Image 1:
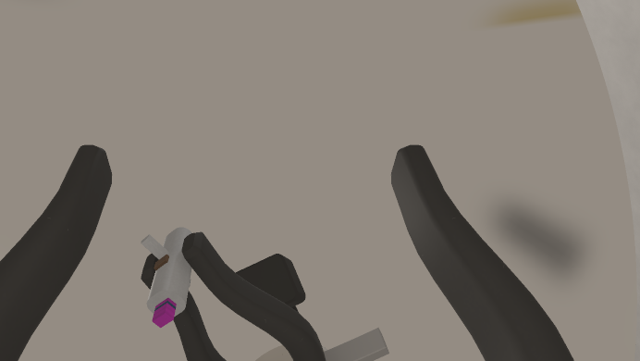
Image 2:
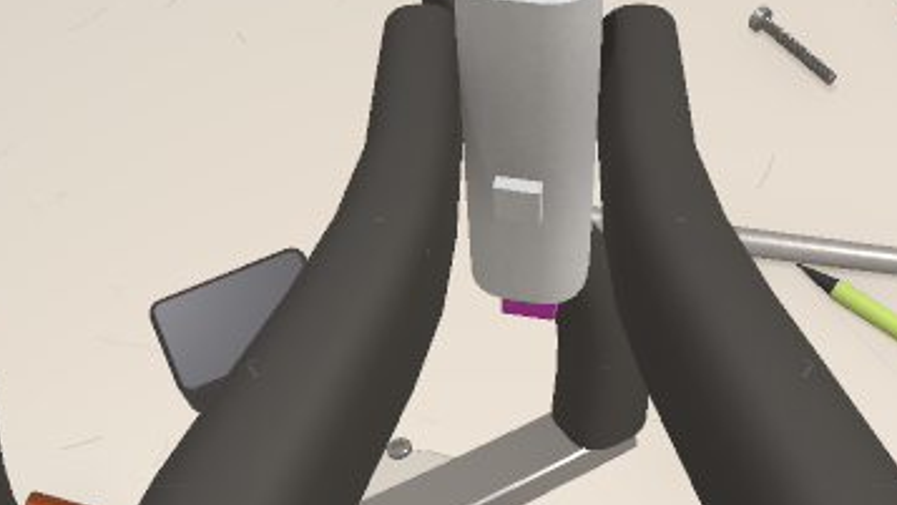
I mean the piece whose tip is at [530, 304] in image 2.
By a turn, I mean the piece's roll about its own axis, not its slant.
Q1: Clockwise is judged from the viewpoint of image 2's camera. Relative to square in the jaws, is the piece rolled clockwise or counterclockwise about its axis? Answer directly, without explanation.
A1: clockwise
